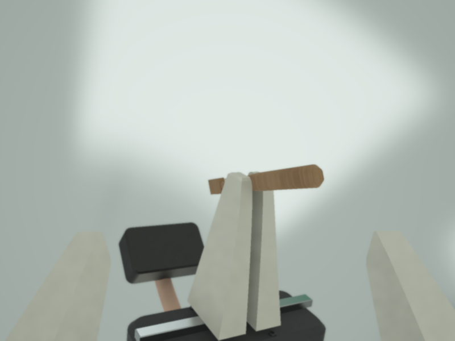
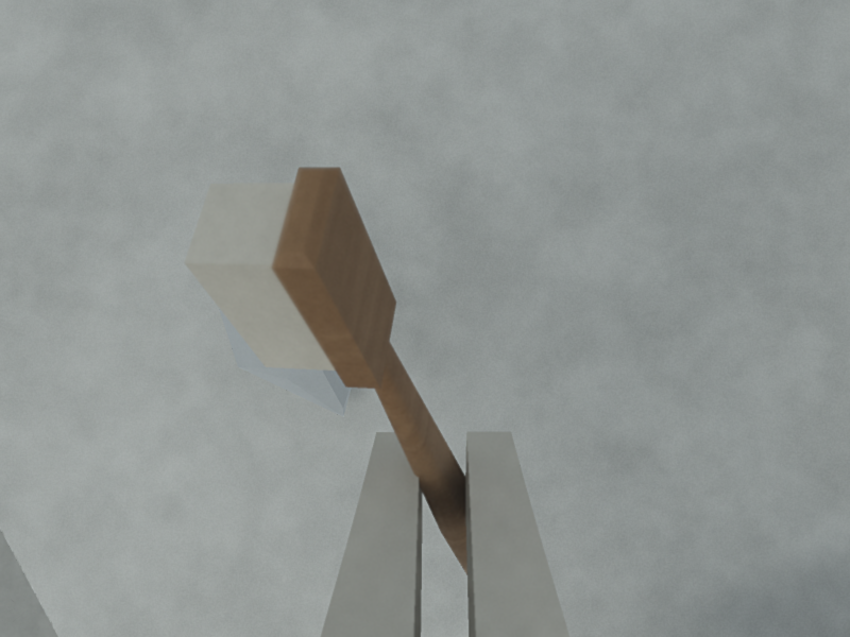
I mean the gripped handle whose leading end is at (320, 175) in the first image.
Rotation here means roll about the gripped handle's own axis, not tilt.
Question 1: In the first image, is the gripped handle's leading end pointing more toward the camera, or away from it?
Toward
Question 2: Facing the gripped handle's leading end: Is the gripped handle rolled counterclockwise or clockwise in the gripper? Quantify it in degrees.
Counterclockwise, 7.9°
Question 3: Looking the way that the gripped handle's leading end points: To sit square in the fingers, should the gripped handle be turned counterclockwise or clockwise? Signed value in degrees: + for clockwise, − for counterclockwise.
-7.9
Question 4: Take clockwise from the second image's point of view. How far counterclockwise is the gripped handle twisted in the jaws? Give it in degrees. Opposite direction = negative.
-7.9
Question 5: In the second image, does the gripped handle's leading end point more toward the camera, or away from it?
Away
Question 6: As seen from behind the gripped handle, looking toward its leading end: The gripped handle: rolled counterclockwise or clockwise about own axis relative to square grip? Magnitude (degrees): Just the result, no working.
Clockwise, 7.9°
